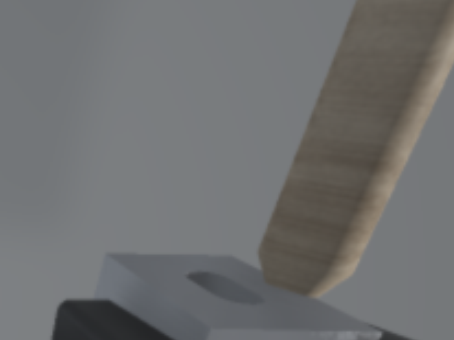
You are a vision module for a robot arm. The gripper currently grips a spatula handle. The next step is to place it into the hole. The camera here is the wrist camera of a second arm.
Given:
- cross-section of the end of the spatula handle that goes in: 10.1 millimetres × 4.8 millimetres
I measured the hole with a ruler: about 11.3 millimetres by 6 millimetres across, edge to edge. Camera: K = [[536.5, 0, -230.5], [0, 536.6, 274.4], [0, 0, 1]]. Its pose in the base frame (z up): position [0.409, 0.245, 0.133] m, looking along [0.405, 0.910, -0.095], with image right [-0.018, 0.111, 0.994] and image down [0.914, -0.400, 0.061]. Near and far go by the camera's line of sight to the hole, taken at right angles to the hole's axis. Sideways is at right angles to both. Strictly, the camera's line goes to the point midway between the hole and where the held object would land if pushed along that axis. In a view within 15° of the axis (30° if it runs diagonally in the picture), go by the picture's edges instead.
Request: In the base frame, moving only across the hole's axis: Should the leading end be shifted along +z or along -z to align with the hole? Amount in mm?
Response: -z, 9.0 mm

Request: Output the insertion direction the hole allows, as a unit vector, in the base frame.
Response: [1.00, 0.00, 0.02]

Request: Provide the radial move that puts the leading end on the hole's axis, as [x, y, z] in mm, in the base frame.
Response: [0.2, 0.0, -9.0]

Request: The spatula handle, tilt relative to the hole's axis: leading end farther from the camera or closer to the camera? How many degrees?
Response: 0°

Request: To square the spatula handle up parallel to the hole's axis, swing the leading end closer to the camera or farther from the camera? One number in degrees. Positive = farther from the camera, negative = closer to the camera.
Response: 0

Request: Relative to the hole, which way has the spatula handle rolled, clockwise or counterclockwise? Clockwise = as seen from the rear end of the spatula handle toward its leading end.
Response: counterclockwise

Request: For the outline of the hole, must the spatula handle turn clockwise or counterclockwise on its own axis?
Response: clockwise
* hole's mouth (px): (222, 286)
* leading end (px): (291, 288)
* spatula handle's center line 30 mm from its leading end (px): (389, 60)
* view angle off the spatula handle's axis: 72°
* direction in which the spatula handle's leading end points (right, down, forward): [0.00, 0.92, 0.40]
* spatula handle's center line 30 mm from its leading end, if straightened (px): (388, 60)
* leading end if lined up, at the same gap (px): (222, 285)
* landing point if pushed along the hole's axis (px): (290, 289)
